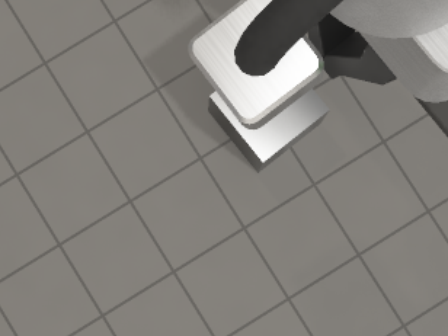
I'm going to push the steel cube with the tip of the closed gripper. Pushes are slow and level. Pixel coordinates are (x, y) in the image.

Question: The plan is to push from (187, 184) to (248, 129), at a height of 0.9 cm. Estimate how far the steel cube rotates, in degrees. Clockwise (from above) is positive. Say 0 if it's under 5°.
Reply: 0
